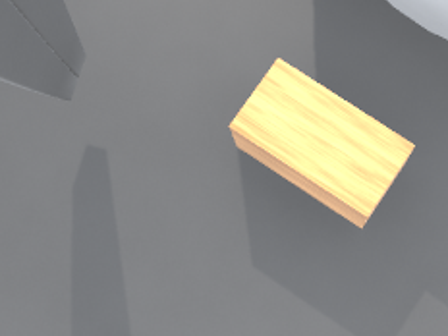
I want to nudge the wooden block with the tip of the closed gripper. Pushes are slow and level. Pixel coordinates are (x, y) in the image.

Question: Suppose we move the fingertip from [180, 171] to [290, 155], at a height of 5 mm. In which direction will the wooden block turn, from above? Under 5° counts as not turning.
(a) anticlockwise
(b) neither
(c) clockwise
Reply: c
